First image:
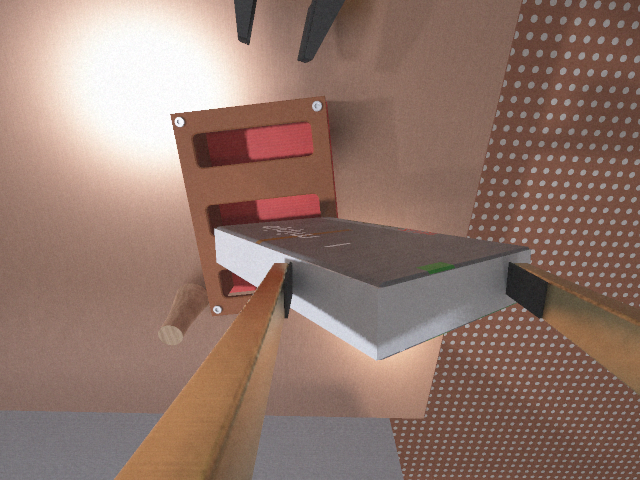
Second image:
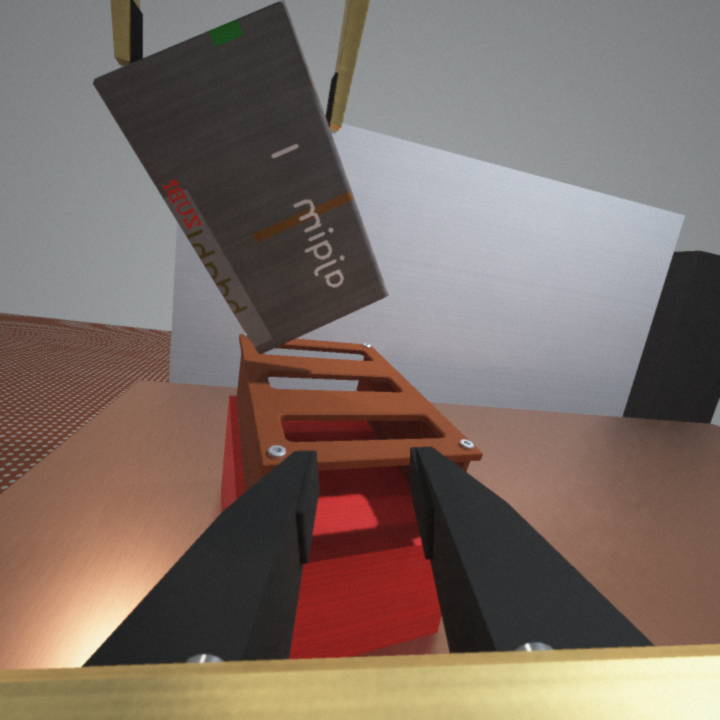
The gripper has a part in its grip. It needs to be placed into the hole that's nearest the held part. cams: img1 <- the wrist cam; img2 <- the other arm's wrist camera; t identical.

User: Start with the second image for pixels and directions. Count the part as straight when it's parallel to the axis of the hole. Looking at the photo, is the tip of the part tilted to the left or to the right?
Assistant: To the right.
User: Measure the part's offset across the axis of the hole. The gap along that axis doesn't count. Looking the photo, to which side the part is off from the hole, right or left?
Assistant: Left
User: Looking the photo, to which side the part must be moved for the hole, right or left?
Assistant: Right
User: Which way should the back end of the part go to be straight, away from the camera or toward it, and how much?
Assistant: Away from the camera, 13 degrees.
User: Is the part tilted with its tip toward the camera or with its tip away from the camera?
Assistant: It's tilted 13° with its tip away from the camera.
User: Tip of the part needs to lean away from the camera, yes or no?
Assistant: No
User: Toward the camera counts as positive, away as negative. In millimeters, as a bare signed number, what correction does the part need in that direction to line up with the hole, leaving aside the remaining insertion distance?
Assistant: 3.9
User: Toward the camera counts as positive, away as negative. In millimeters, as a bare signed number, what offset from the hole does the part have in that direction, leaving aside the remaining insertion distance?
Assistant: -3.9
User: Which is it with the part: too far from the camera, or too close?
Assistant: Too far from the camera, 3.9 mm.
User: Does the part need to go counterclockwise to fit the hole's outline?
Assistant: Yes
